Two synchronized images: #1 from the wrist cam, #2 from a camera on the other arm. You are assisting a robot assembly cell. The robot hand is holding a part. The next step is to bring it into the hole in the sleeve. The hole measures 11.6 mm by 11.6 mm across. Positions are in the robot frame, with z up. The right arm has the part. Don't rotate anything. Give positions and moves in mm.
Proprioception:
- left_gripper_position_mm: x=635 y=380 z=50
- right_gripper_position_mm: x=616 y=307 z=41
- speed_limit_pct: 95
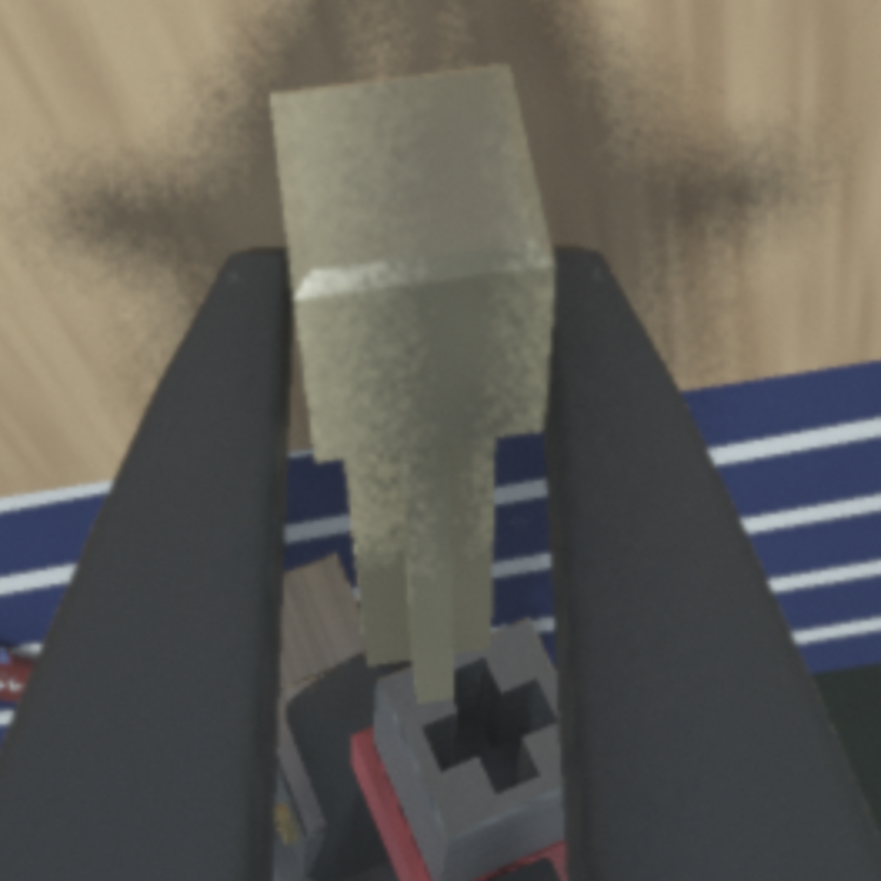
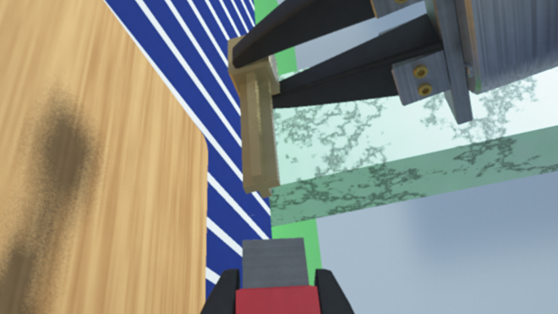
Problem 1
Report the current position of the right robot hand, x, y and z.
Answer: x=616 y=307 z=41
